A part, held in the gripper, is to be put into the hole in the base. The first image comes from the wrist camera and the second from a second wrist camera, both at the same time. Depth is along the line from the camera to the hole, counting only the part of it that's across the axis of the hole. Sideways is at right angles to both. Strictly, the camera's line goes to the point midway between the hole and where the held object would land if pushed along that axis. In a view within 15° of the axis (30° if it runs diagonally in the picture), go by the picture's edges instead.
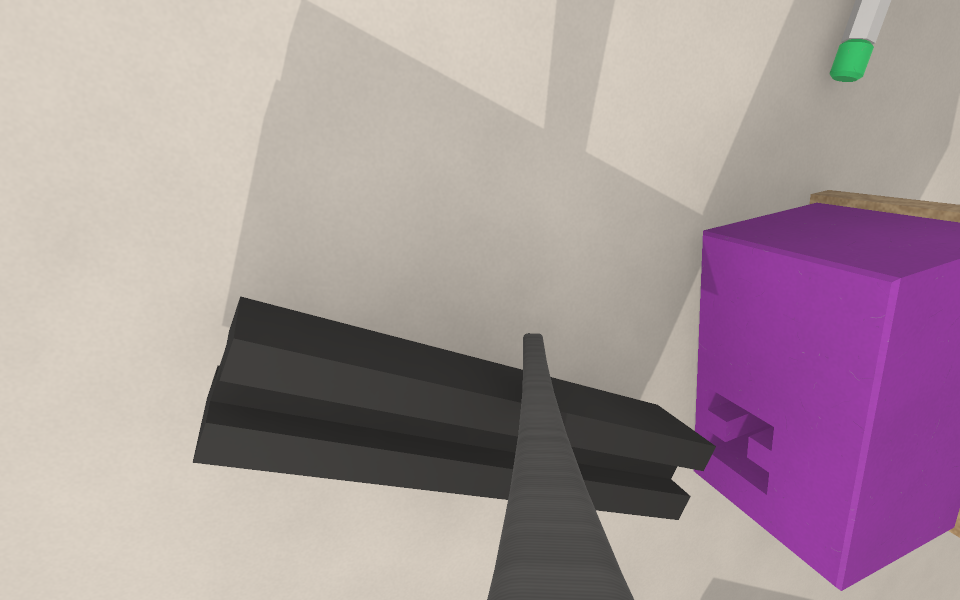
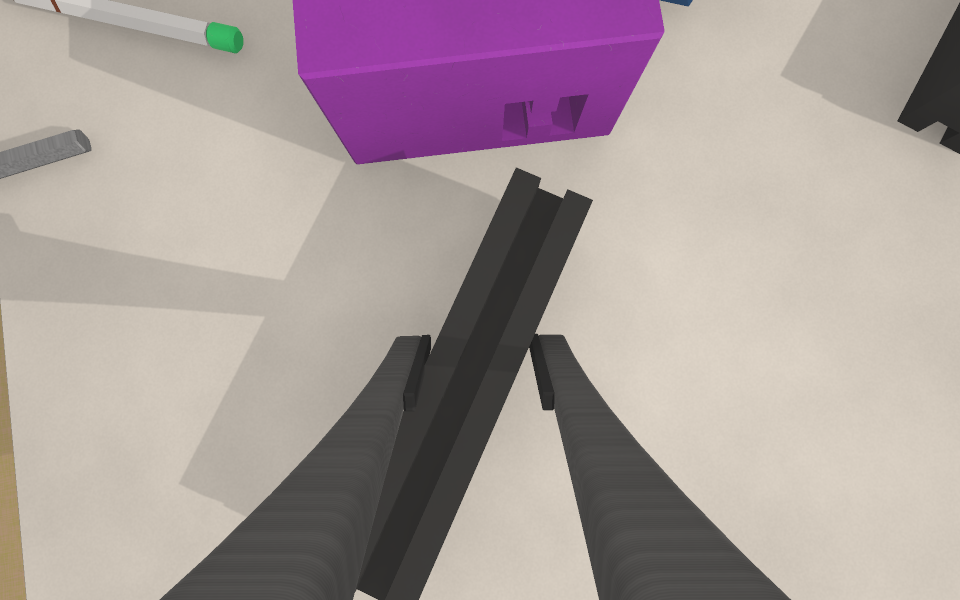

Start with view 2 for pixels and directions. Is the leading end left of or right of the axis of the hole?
Left
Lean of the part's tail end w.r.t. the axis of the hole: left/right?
Left
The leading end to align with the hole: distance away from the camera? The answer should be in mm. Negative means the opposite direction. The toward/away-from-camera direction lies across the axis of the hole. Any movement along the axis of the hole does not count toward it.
-1.6
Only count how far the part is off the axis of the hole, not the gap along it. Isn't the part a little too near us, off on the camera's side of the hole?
No
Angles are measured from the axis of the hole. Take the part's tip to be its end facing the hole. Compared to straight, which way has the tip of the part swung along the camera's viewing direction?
Away from the camera
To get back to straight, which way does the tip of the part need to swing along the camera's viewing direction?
Toward the camera
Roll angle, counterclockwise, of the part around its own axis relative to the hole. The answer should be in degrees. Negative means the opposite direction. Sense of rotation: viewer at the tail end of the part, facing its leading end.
0
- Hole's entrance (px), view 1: [736, 439]
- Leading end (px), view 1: [667, 459]
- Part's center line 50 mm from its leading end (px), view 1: [506, 427]
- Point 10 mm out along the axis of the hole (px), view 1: [706, 451]
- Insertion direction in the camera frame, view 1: [0.93, -0.24, 0.30]
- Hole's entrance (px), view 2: [542, 119]
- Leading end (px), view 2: [549, 197]
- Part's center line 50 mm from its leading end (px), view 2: [471, 371]
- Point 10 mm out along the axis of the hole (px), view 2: [547, 154]
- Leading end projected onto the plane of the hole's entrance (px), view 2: [538, 122]
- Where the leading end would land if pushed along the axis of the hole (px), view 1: [731, 433]
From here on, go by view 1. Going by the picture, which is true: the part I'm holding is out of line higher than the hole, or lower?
higher
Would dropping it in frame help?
Yes
